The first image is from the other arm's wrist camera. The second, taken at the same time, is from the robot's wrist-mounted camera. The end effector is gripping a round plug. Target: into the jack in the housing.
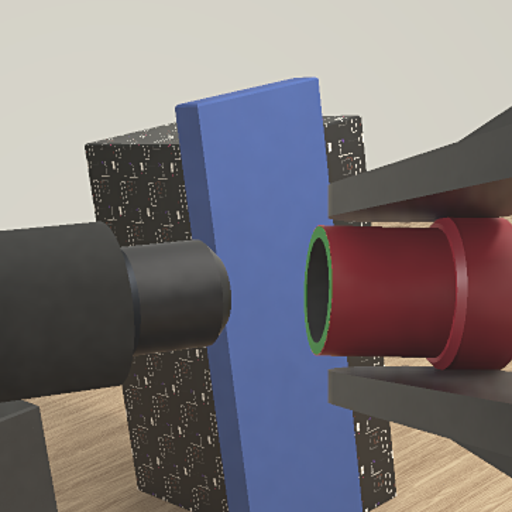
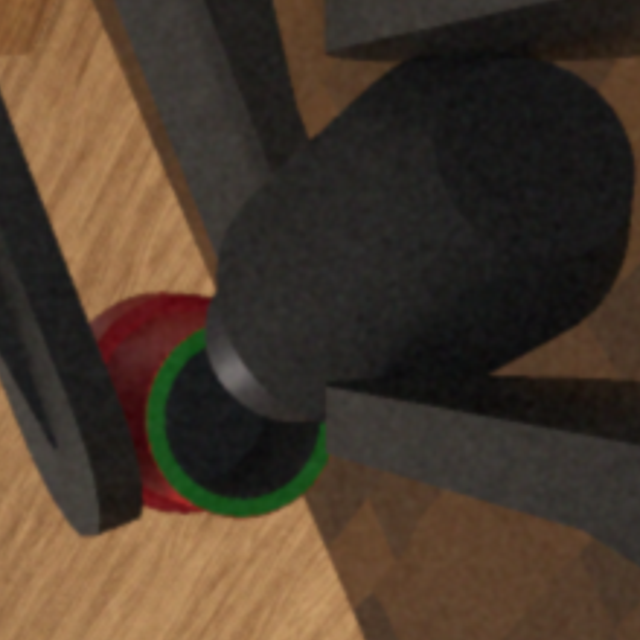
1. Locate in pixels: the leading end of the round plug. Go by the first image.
(215, 291)
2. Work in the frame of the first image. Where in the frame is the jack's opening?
(317, 290)
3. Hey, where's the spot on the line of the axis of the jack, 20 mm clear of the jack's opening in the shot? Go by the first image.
(160, 286)
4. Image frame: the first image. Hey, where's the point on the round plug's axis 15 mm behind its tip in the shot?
(98, 305)
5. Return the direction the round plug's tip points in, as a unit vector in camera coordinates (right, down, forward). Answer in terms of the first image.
[0.95, -0.11, 0.31]
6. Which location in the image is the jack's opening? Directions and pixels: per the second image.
(242, 417)
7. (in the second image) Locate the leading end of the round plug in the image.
(277, 344)
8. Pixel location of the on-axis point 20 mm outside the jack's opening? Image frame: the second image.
(330, 438)
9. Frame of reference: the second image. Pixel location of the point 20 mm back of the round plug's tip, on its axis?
(380, 270)
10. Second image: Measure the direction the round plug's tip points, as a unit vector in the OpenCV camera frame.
[-0.18, 0.30, 0.94]
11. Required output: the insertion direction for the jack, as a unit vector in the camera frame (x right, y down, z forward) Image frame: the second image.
[-0.16, 0.00, 0.99]
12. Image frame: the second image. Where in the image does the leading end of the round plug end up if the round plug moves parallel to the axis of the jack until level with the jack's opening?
(220, 337)
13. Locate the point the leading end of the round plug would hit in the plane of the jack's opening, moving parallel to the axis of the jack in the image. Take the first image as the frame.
(329, 293)
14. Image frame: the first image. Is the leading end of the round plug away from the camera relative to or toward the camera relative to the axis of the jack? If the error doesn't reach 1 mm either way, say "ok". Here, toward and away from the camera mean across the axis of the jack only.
toward
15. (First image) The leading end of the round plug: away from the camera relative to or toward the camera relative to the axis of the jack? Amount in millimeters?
7 mm toward
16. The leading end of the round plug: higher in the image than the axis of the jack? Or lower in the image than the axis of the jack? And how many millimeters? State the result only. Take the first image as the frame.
0 mm
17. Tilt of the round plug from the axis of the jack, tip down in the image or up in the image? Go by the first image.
up
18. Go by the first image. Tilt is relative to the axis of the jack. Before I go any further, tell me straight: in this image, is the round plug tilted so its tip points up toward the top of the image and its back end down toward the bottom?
Yes
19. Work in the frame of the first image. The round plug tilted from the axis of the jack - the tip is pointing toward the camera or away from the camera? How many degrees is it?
16° away
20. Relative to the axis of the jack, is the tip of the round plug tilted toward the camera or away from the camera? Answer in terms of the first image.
away
